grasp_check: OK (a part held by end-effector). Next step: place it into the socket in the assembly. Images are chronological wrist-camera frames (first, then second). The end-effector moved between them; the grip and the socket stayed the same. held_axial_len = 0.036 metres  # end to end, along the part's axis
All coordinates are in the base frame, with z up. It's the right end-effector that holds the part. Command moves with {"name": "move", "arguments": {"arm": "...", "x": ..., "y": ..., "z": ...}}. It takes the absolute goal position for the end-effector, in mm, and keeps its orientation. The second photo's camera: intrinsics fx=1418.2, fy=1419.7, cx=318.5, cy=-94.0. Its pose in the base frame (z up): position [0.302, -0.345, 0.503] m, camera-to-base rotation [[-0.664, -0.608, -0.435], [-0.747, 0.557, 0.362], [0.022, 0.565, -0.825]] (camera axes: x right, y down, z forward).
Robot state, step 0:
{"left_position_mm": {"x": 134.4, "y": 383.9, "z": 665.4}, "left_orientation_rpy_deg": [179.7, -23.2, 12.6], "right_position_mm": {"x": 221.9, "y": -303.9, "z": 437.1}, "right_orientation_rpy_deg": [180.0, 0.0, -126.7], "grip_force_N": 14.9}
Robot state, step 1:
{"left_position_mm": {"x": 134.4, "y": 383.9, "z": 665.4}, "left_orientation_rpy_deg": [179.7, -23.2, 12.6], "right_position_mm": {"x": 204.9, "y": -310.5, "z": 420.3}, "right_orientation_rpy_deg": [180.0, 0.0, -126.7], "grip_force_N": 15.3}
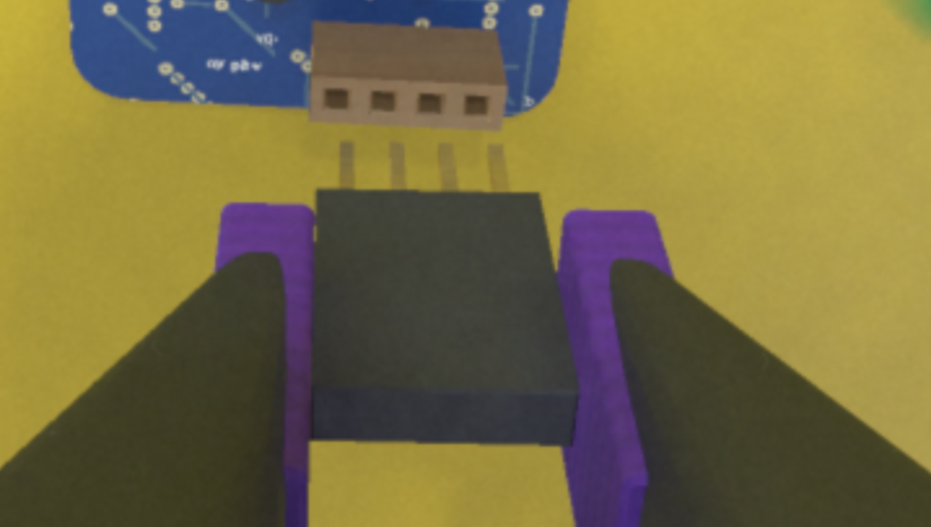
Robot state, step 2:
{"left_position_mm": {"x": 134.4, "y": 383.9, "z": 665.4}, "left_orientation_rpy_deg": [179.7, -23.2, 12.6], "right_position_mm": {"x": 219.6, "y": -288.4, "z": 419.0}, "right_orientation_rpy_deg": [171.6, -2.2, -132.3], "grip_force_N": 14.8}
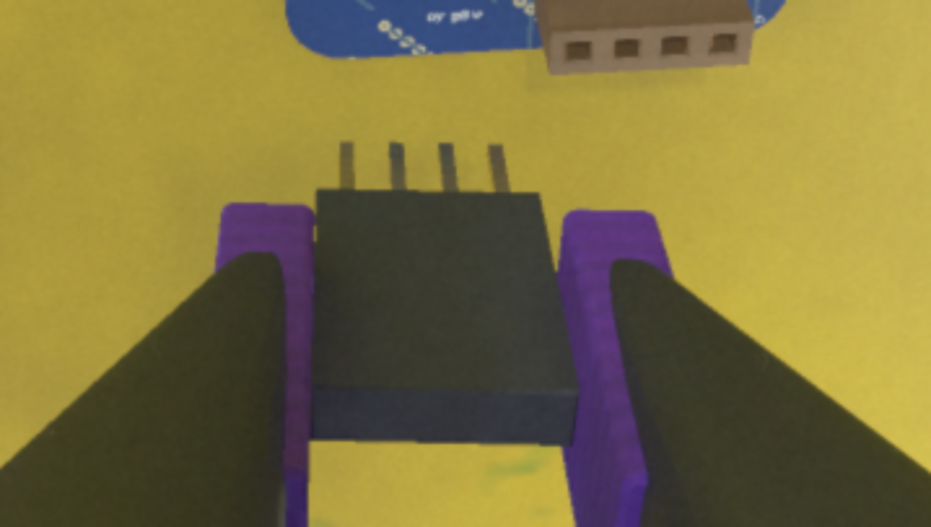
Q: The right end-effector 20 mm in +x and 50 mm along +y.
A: {"name": "move", "arguments": {"arm": "right", "x": 239.6, "y": -238.4, "z": 419.0}}
